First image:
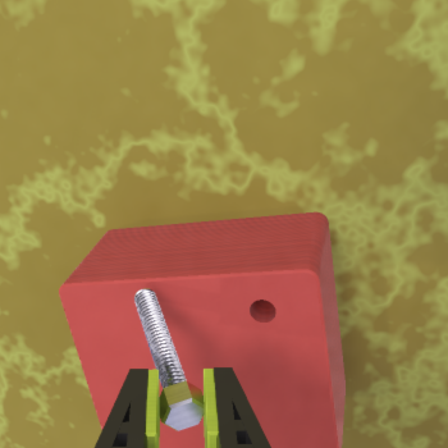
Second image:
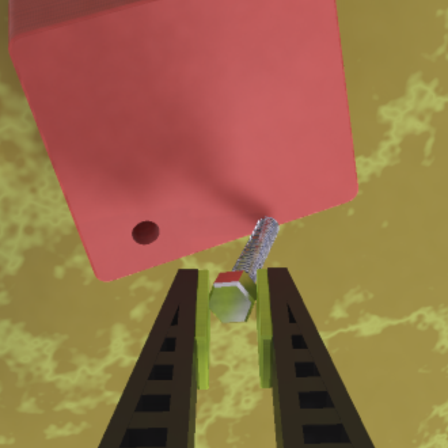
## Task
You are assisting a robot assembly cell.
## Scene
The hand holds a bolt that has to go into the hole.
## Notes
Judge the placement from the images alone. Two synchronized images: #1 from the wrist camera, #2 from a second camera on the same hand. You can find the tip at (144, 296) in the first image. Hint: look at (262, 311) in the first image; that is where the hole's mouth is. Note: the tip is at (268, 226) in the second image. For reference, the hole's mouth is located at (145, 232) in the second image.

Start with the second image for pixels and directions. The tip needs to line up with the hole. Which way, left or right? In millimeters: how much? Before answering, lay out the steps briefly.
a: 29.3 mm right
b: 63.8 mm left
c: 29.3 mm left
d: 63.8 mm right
Tip at (268, 226), hole at (145, 232)
Gap along the axis ≈ 3.0 mm
Pushed straight in, it lands at (264, 220)
Its miss has a component of 113.5 px right
Scale that way ≈ 3.87 px/mm
Offset = 113.5 / 3.87 = 29.3 mm
Answer: c

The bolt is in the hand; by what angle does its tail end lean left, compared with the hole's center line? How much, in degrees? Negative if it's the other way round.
+24

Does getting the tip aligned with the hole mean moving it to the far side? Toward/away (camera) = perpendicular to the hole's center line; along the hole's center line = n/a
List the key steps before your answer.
The second image: tip at (268, 226), hole at (145, 232)
The first image: tip at (144, 296), hole at (262, 311)
Let g be the gap along the axis, d the offset away from the second image's camera, and s the offset to the right in the second image
s ≈ 29.3 mm
In the second image it looks 8.1 mm out along the axis: 0.55 g + 0.83 d - 0.12 s = 8.1
In the first image it looks 4.9 mm out along the axis: 0.53 g - 0.74 d + 0.42 s = 4.9
Solving: g = 2.9 mm, d = 12.1 mm
Answer: No

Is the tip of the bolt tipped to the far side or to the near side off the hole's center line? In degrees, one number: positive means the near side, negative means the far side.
-20
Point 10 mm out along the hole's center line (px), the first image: (256, 331)
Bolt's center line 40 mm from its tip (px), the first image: (182, 408)
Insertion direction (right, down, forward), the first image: [0.24, -0.47, 0.85]
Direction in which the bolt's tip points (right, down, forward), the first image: [-0.27, -0.61, 0.75]
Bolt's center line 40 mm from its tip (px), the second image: (232, 298)
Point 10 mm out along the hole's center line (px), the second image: (152, 254)
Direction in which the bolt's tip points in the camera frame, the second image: [0.22, -0.31, 0.92]
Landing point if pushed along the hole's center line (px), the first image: (147, 290)
